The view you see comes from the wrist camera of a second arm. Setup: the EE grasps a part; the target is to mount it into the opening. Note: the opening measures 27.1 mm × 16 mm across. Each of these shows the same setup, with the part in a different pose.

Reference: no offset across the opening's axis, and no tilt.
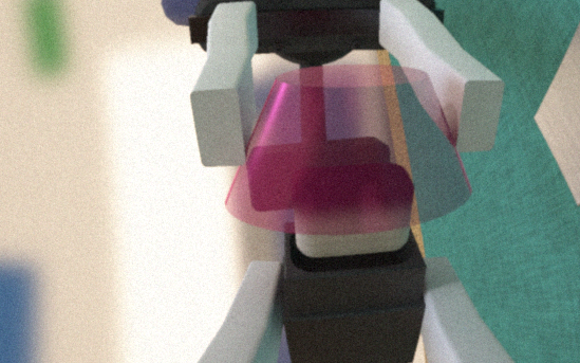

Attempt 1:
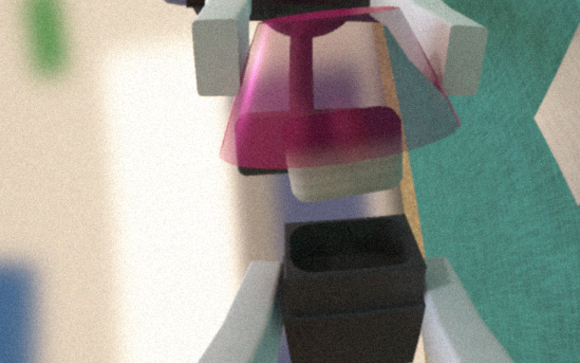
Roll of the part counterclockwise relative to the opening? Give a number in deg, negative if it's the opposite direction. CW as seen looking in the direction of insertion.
1
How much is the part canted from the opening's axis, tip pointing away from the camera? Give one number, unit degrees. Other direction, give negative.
-2
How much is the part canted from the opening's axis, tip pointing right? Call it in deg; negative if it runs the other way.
6
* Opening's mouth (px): (351, 243)
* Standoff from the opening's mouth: 12 mm

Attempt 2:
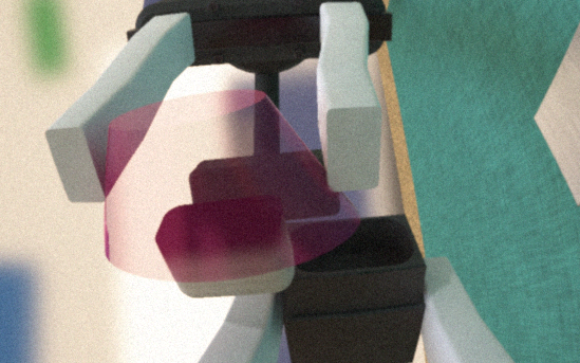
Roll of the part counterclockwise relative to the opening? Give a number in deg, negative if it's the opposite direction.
-1
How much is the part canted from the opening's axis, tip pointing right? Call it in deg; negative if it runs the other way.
6
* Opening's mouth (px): (351, 243)
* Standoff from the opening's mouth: 1 mm

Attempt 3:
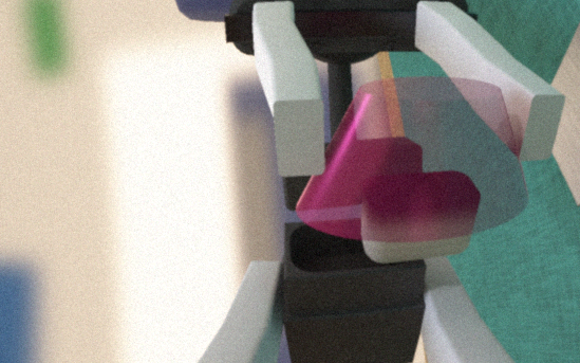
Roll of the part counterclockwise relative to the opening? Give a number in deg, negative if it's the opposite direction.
-1
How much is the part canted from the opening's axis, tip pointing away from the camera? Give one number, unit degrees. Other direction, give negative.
0
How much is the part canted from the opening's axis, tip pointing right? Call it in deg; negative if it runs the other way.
0
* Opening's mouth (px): (351, 243)
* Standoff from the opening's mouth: 0 mm

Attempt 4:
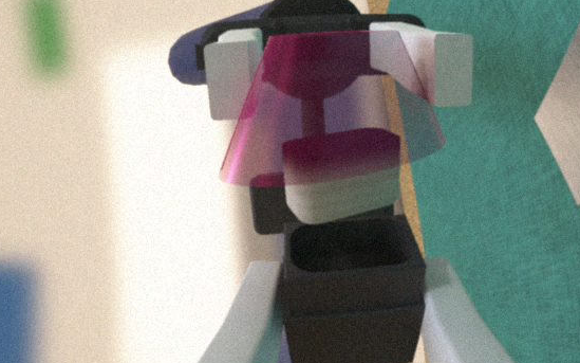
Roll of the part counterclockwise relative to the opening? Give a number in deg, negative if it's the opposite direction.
19
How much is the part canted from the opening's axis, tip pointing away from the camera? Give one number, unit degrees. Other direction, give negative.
-11
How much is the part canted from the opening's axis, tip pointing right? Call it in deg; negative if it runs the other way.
2
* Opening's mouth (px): (351, 243)
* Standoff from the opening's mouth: 8 mm

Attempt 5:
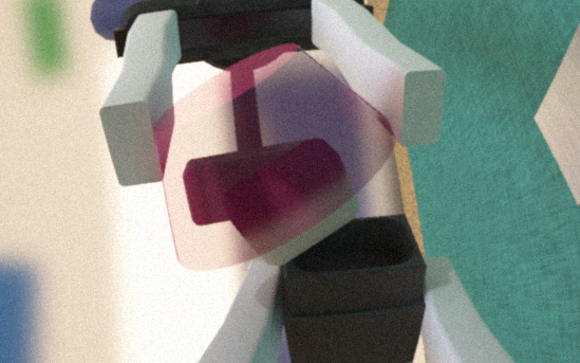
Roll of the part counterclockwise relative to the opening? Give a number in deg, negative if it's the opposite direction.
21
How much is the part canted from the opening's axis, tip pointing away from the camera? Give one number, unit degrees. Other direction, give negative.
11
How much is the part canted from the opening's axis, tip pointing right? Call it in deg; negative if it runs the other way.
19
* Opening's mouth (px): (351, 243)
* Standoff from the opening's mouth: 6 mm
